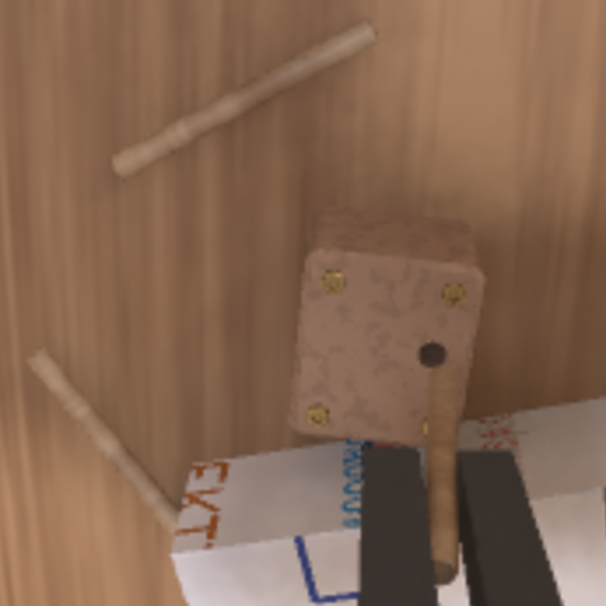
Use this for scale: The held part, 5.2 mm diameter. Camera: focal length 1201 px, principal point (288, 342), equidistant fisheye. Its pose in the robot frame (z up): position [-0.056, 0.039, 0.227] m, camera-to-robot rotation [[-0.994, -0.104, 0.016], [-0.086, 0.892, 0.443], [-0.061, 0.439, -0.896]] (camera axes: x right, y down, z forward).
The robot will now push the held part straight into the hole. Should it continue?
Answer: Not yet. Tilt the held part's back end 3° right, pivoting on its leading end. Move the held part 1.5 mm left. Then slide it straight in.
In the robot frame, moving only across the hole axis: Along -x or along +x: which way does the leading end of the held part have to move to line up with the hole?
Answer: +x
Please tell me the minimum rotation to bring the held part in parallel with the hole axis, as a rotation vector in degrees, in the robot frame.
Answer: [1, -3, 0]
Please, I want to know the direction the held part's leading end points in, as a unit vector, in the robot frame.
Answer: [-0.05, -0.02, -1.00]
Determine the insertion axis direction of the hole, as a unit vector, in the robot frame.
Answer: [0.00, 0.00, -1.00]
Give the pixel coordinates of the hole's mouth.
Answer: (432, 355)
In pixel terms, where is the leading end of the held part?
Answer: (442, 376)
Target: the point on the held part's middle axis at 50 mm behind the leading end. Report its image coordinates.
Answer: (440, 540)
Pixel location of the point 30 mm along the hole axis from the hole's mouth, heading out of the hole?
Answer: (440, 436)
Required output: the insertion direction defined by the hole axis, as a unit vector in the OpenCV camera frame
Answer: [0.06, -0.44, 0.90]
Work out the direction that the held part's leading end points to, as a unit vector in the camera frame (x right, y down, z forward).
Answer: [0.12, -0.45, 0.88]
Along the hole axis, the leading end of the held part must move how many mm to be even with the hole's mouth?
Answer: 8.7 mm
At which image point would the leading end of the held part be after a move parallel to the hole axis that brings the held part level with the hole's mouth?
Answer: (440, 355)
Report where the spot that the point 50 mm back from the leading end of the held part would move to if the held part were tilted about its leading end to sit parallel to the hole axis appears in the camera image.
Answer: (459, 535)
